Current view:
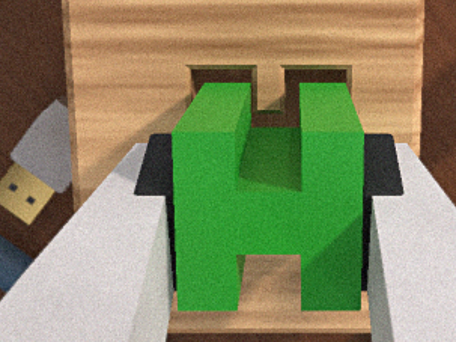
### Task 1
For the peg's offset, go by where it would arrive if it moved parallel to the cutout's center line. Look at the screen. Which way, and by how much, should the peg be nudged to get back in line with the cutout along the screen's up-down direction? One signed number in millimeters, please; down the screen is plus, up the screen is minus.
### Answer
-0.9 mm
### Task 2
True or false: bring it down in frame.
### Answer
False
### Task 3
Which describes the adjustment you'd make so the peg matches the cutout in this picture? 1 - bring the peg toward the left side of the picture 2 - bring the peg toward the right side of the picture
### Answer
1
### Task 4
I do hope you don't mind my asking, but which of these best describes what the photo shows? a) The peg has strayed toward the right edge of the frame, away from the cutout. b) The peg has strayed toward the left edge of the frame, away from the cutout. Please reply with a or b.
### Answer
a
